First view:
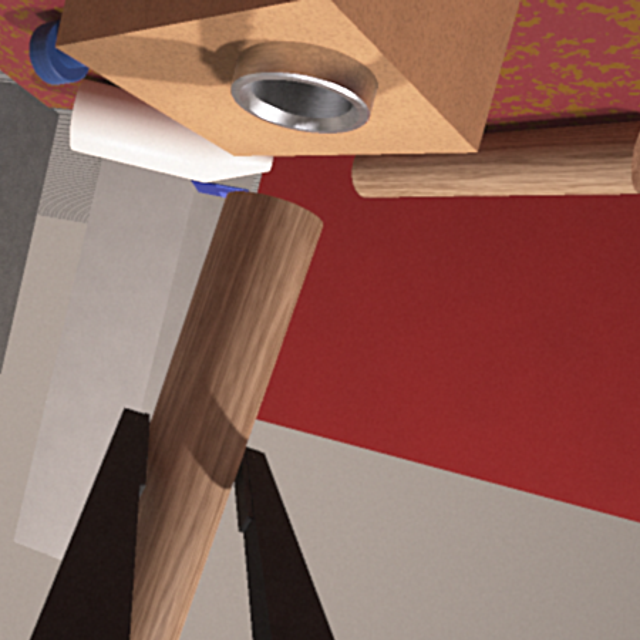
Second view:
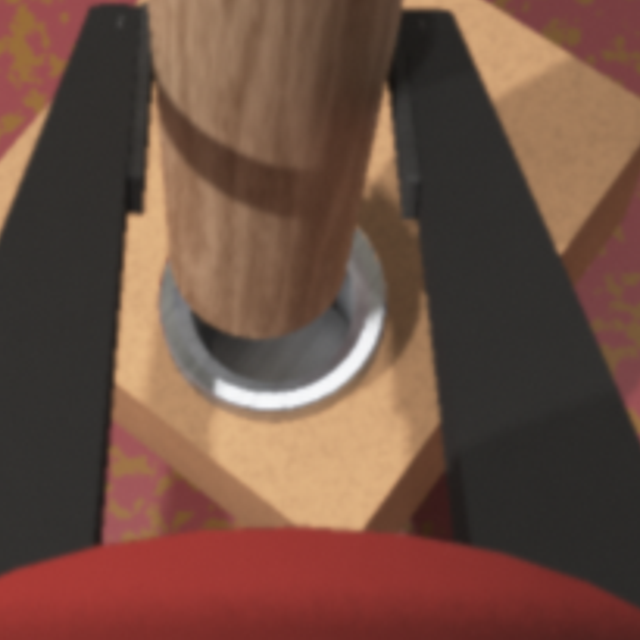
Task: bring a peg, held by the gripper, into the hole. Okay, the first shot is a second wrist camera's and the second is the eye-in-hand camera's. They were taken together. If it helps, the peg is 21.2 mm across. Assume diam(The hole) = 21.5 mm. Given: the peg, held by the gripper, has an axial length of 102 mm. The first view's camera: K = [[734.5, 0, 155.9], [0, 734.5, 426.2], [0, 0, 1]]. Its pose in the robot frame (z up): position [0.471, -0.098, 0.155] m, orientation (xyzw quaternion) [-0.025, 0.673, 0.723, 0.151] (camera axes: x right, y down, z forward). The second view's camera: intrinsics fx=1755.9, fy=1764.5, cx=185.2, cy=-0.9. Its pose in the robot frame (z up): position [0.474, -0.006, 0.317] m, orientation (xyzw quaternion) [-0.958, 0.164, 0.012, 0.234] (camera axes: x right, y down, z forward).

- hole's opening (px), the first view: (298, 106)
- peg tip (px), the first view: (274, 210)
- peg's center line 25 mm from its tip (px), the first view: (235, 324)
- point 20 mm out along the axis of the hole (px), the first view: (274, 202)
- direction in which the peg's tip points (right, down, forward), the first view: [0.32, -0.94, -0.08]
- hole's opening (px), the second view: (271, 296)
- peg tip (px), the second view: (258, 249)
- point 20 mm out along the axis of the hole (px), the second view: (261, 246)
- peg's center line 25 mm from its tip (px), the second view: (263, 173)
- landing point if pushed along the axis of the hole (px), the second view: (269, 304)
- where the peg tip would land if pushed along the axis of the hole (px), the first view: (301, 105)
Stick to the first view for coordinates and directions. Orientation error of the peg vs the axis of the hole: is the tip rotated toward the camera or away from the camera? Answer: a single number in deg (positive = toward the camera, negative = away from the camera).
-1
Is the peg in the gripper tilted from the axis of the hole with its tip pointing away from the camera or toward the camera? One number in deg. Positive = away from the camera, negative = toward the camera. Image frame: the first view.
+1
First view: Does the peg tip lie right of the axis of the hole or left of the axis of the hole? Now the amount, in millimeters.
0.5 mm right
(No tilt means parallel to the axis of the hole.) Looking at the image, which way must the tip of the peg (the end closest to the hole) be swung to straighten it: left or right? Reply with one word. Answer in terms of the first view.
left
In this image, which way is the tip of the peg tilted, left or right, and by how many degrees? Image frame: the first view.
Right, 5 degrees
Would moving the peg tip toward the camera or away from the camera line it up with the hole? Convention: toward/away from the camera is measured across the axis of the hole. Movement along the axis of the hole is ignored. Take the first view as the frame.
away
